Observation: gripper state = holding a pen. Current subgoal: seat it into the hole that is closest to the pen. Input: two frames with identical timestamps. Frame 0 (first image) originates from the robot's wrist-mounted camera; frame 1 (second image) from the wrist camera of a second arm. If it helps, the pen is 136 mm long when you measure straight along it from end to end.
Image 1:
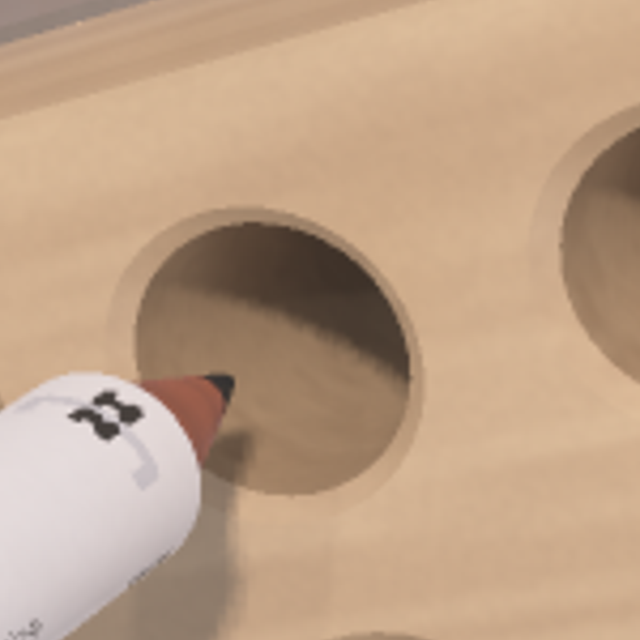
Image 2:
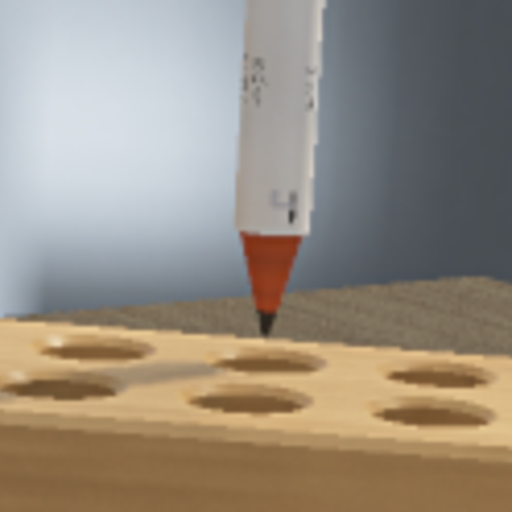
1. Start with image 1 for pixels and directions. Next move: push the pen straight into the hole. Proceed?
Yes. It's lined up and straight, so push it straight in.
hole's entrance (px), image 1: x=260, y=366
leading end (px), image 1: x=225, y=382
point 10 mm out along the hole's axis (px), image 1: x=176, y=426
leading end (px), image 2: x=265, y=335
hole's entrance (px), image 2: x=265, y=360
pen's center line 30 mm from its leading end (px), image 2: x=278, y=114
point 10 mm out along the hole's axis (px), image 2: x=269, y=288
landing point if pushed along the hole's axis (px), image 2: x=263, y=360
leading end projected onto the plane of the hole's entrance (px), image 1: x=254, y=362
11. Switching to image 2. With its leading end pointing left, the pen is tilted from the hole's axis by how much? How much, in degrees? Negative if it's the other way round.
0
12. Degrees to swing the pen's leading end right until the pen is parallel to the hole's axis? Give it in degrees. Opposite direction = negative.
0
